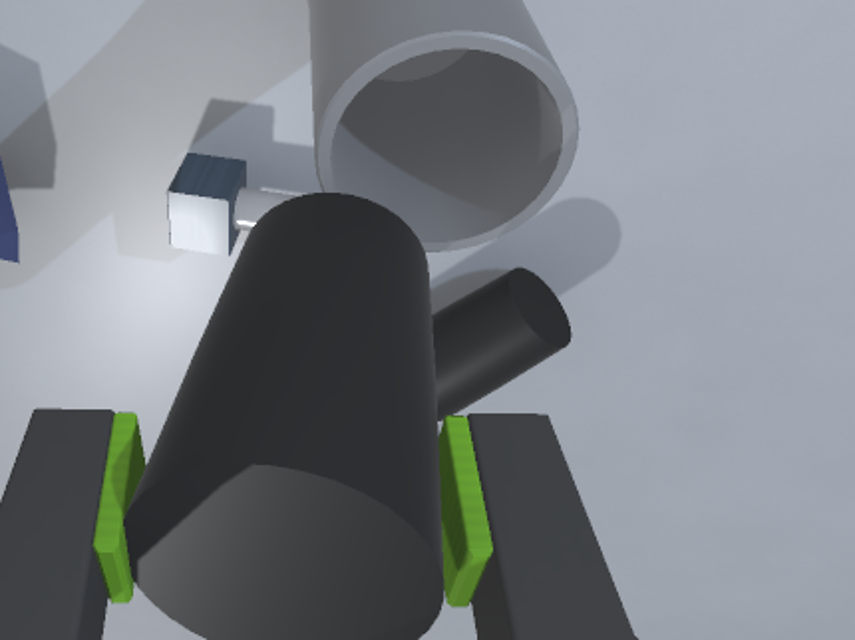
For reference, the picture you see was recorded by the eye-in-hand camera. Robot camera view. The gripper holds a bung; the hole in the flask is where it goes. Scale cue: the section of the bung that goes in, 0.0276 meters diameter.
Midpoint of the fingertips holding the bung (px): (288,443)
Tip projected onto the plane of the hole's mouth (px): (332,255)
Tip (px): (333,272)
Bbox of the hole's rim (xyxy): [331, 49, 562, 242]
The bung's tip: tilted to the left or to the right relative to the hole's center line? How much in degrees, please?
8 degrees right
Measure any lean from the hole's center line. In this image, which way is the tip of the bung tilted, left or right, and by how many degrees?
Right, 8 degrees
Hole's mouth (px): (444,154)
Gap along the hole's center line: 3.6 mm
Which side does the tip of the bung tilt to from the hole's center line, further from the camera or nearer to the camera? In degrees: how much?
6 degrees further
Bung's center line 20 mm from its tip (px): (314,375)
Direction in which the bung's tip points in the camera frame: [0.18, -0.56, 0.81]
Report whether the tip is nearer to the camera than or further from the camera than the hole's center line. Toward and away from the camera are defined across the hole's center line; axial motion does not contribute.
Further
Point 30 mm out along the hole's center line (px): (489,324)
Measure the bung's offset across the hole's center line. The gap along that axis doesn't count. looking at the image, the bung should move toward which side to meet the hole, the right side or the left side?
the right side
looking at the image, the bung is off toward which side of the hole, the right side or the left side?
the left side
